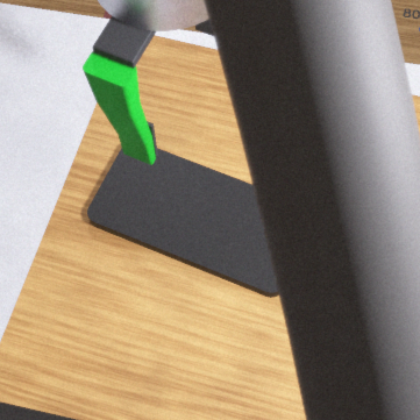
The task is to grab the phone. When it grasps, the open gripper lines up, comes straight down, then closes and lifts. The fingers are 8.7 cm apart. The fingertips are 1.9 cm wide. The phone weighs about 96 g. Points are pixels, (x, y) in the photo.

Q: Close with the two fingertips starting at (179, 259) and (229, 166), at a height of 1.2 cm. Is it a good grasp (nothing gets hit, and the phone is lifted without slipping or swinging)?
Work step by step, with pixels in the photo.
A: Way in: clear.
Between the pads: nothing. They close 0.3 cm short of it.
Answer: No
